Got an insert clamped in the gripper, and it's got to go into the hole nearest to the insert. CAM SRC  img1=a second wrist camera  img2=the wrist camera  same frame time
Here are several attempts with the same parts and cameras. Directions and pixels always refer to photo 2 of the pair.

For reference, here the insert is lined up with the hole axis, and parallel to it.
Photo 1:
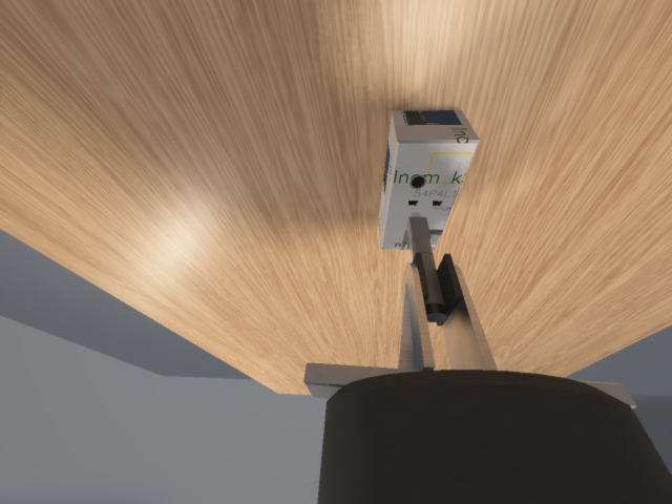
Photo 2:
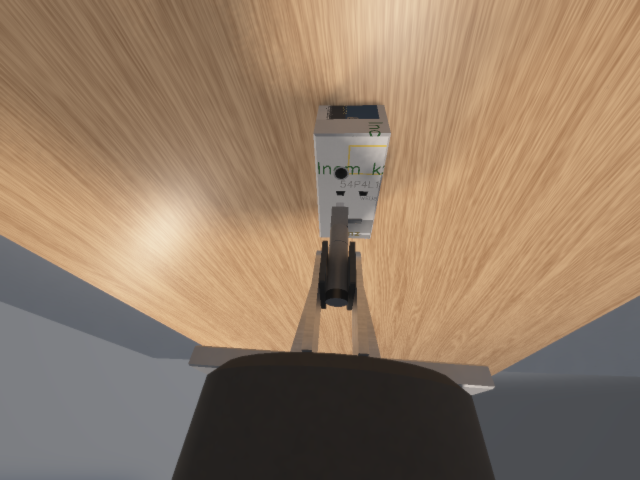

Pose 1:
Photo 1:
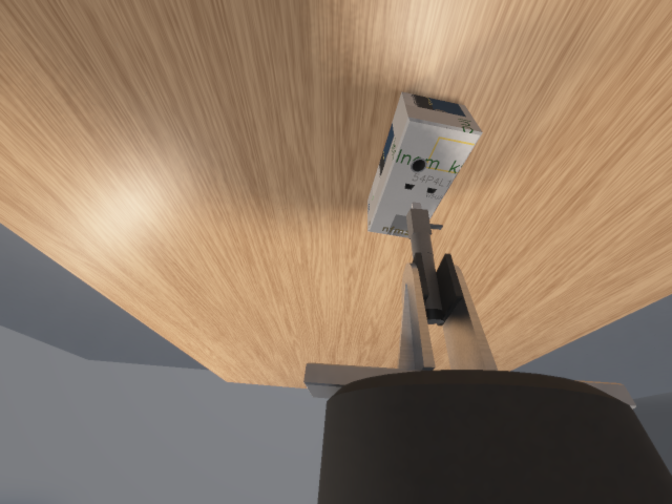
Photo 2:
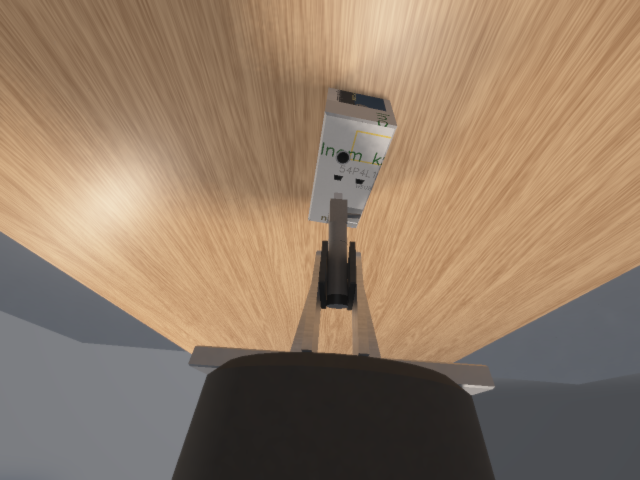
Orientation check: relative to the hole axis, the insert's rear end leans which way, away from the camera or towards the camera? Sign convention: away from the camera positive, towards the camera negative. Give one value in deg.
11
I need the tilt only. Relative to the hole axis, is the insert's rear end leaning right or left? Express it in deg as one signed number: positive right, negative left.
2
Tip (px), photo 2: (337, 194)
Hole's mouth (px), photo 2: (338, 177)
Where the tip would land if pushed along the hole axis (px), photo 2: (338, 172)

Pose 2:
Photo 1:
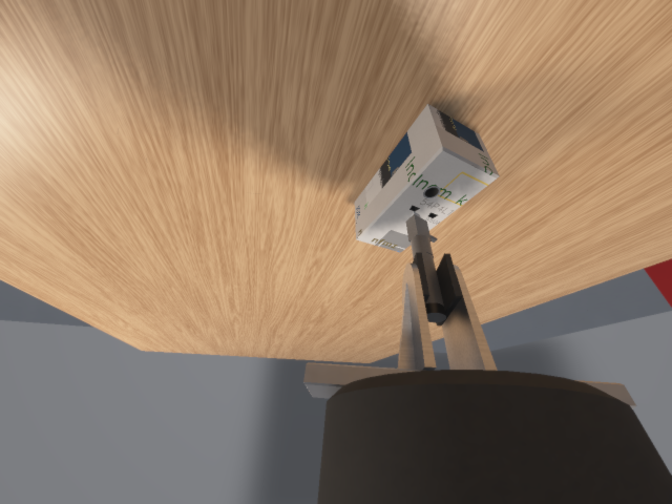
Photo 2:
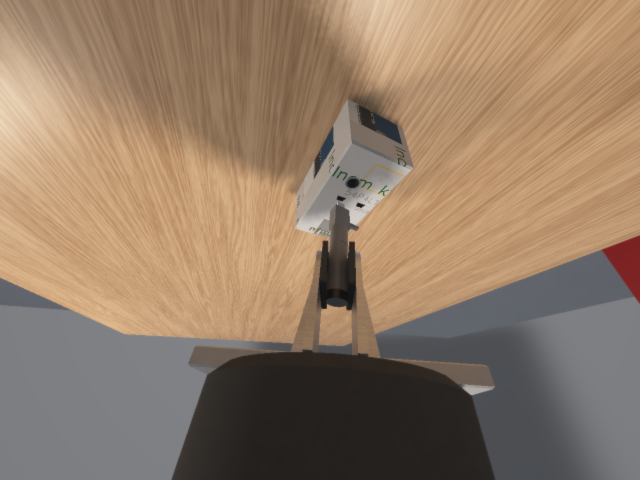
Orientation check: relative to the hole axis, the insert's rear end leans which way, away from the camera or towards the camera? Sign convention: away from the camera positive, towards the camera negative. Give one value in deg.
-8
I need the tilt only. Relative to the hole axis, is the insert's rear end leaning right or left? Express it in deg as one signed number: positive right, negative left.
-3
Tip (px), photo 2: (340, 203)
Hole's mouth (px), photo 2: (340, 198)
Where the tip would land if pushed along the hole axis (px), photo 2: (339, 197)
